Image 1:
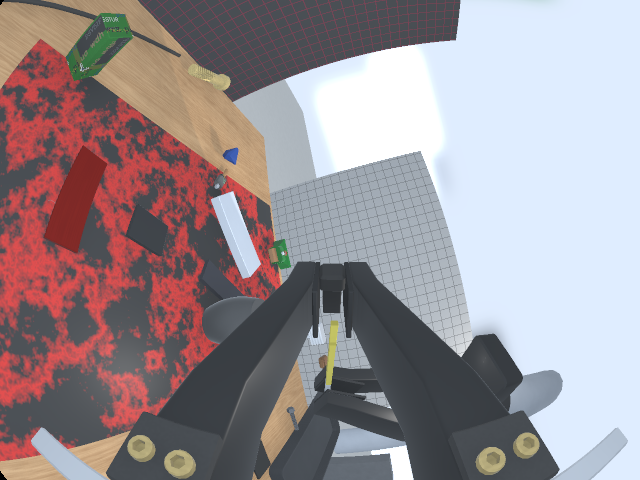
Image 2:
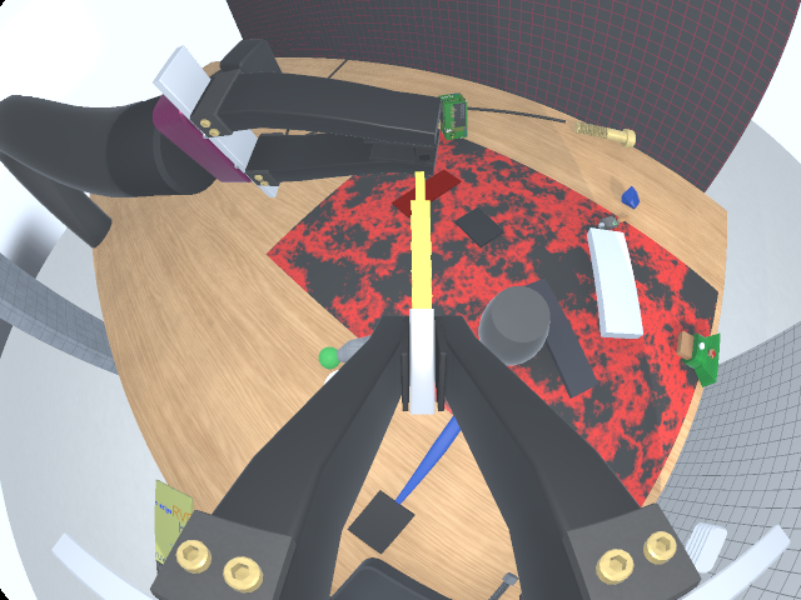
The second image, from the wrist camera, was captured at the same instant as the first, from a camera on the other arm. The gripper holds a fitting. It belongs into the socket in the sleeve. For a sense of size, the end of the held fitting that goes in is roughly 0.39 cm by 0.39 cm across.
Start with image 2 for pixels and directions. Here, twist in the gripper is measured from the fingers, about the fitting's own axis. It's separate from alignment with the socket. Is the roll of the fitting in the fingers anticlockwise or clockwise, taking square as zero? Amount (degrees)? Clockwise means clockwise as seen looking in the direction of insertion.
Unclear from this view: somewhere between 13° clockwise and 21° anticlockwise. A closer look or another angle would help.
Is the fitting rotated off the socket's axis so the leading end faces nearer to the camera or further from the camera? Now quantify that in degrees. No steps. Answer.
nearer, 2°
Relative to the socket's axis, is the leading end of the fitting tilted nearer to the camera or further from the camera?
nearer
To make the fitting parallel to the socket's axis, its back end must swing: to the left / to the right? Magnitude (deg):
right, 4°
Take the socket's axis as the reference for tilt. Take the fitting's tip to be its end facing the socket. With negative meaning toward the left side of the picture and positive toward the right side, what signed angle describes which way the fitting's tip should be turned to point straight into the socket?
-4°
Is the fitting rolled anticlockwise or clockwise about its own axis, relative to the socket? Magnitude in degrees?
Unclear from this view: somewhere between 28° clockwise and 5° anticlockwise. A closer look or another angle would help.
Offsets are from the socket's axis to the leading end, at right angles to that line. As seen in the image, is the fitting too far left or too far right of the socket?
Too far left
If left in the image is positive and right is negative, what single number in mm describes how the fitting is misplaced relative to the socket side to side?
+2.9 mm
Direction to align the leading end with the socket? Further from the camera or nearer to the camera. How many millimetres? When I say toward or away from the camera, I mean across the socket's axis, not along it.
further, 1.9 mm
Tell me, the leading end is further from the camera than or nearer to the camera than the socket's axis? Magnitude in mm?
nearer, 1.9 mm
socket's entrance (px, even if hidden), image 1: [331, 306]
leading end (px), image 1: [334, 323]
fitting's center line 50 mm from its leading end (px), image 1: [329, 374]
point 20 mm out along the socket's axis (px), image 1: [330, 331]
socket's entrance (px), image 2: [424, 157]
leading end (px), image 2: [419, 173]
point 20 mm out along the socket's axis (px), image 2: [429, 196]
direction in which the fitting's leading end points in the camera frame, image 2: [-0.01, -1.00, 0.09]
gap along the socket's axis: 9.2 mm
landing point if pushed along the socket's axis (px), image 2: [417, 156]
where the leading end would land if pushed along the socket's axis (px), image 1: [335, 311]
